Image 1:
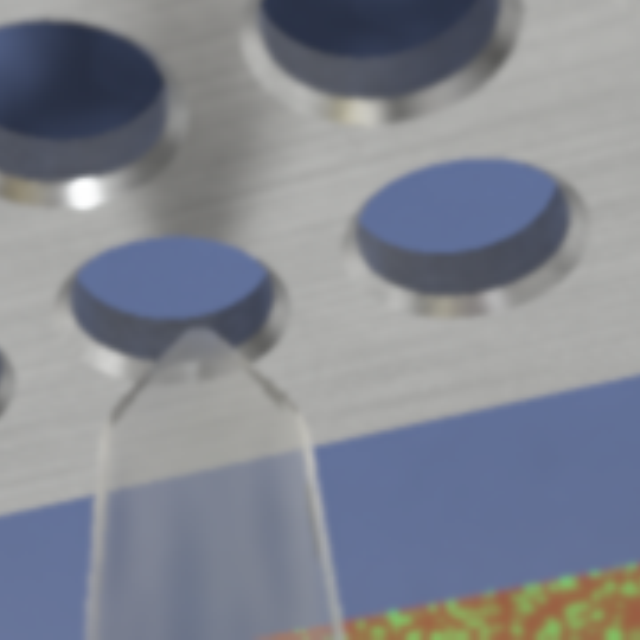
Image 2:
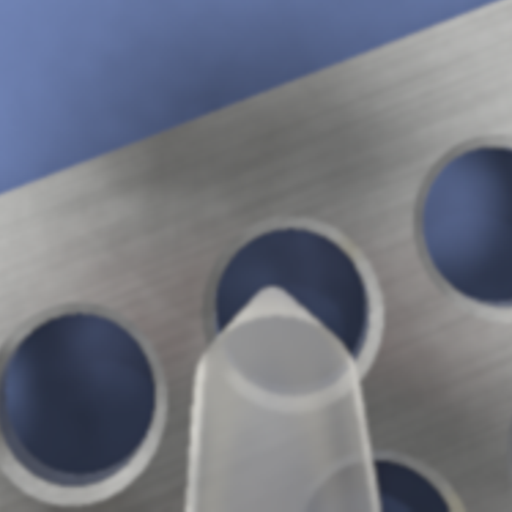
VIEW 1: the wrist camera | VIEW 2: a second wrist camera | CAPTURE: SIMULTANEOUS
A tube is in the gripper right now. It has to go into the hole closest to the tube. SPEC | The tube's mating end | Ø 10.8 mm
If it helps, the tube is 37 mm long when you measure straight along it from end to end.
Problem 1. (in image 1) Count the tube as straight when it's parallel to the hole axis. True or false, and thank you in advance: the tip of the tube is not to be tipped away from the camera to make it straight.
True
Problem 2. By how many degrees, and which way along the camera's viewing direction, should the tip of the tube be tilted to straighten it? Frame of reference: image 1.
24° toward the camera
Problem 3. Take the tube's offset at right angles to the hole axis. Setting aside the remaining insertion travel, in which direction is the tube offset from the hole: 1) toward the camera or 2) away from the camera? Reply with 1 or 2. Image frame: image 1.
2
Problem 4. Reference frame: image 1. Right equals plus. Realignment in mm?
-1.5 mm
